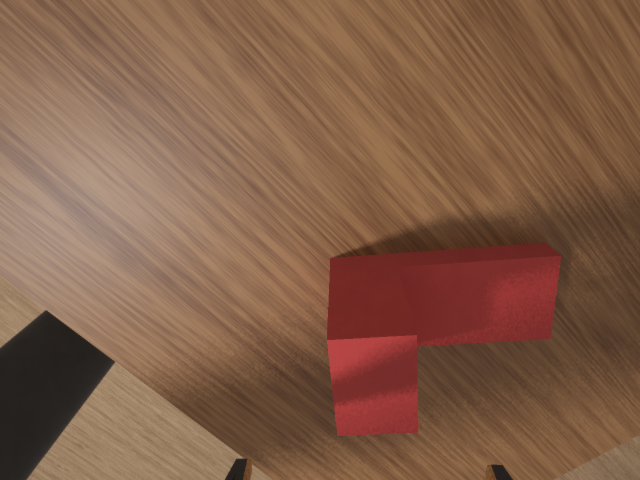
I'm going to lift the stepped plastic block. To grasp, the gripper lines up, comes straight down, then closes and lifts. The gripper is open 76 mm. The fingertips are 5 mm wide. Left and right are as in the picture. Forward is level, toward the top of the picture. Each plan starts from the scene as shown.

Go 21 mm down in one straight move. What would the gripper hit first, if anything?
Nothing

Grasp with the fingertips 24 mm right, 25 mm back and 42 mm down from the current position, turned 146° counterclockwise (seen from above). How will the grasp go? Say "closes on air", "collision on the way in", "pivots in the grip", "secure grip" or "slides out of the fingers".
collision on the way in

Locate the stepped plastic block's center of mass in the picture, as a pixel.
(406, 319)

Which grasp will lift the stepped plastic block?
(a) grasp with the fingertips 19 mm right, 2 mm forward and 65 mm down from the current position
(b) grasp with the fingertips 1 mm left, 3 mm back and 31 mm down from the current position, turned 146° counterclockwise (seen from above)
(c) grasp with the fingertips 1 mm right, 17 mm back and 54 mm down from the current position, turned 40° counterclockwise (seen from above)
(a)

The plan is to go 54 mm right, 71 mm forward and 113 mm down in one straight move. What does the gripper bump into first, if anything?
The stepped plastic block
